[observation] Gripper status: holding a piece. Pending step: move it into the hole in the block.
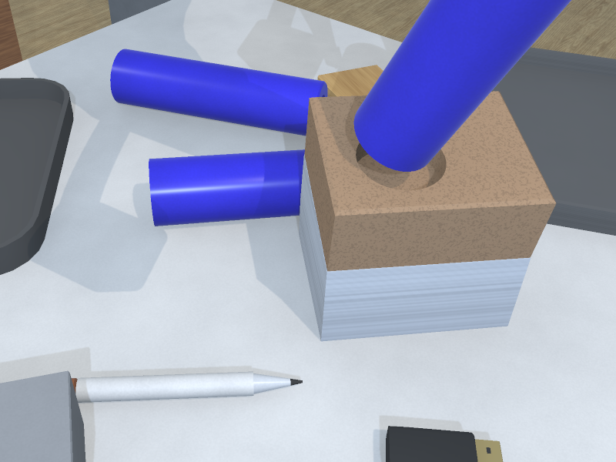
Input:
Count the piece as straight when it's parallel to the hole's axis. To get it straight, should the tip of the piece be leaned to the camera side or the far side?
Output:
Lean it 6° to the camera side.

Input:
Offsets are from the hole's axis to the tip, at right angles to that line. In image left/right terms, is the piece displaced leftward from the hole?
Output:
Yes

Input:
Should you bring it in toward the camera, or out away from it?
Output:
In toward the camera

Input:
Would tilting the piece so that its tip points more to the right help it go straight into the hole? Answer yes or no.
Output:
yes

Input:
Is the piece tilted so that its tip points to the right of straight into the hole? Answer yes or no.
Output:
no
